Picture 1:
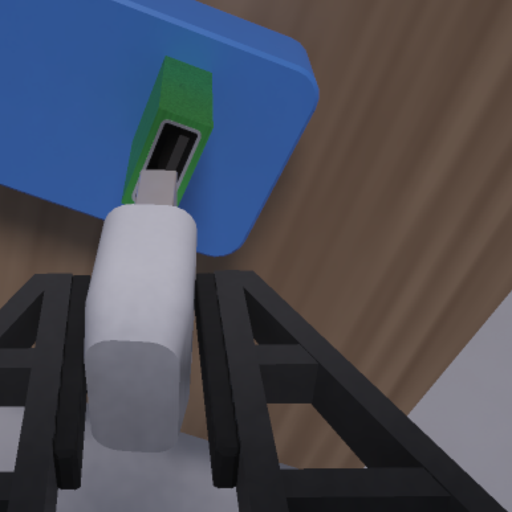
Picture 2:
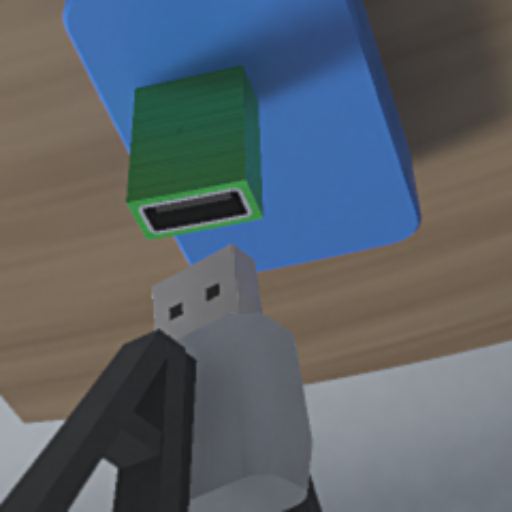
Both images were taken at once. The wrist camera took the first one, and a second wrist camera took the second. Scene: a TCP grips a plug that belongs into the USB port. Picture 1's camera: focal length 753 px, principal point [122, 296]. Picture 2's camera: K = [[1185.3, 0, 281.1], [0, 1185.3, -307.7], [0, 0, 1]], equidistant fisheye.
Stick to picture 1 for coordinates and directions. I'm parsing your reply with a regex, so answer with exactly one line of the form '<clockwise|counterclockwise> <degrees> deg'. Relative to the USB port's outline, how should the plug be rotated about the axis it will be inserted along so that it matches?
clockwise 21 deg
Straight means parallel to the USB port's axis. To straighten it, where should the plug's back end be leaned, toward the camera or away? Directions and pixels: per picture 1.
It should be leaned toward the camera.
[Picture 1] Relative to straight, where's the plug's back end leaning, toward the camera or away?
It's leaning away from the camera.
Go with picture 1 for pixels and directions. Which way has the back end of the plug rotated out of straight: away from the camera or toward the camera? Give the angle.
Away from the camera, 5°
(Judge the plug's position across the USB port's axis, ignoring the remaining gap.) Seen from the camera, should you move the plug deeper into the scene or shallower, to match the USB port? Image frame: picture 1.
Shallower
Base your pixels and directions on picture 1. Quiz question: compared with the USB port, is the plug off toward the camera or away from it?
Away from it
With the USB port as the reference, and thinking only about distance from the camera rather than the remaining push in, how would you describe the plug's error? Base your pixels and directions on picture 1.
Further from the camera than the target
